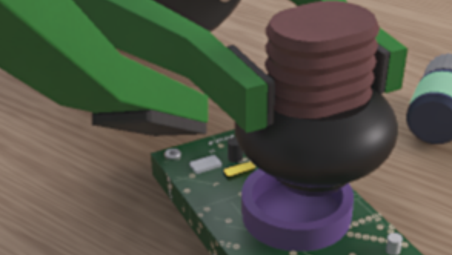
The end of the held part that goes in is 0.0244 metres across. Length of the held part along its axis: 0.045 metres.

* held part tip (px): [312, 176]
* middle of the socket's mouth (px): [297, 193]
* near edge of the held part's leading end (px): [310, 196]
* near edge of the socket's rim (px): [295, 222]
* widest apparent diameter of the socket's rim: 91 px
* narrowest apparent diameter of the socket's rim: 56 px
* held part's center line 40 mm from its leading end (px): [322, 39]
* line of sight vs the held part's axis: 53.6°
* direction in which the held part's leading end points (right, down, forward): [-0.01, 0.78, 0.63]
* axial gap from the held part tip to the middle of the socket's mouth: 7 mm
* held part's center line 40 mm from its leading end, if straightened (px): [322, 39]
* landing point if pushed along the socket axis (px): [310, 196]

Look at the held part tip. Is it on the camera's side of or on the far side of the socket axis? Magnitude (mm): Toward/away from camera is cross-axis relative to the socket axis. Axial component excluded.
camera's side, 1 mm

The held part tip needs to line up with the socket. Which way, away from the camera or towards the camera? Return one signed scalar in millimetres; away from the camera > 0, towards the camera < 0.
+1
